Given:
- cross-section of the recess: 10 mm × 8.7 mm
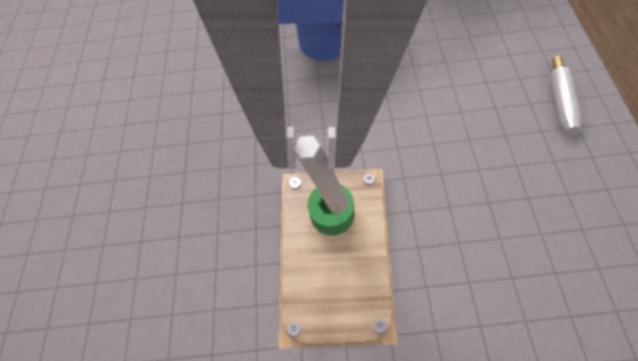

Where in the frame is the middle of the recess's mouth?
(330, 203)
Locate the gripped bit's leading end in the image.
(338, 203)
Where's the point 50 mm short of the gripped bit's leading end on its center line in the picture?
(311, 155)
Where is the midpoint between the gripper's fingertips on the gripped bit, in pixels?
(311, 163)
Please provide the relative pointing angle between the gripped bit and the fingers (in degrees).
15.3 degrees
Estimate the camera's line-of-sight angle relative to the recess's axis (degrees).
23.4 degrees
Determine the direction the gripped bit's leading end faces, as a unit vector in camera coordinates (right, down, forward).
[0.20, 0.41, 0.89]
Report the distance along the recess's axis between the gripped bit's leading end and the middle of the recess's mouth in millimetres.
9.0 mm
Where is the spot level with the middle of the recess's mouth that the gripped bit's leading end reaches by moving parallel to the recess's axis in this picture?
(339, 212)
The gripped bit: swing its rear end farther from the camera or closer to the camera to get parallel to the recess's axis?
Farther
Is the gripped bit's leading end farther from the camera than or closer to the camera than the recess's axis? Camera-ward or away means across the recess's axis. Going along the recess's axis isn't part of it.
Closer
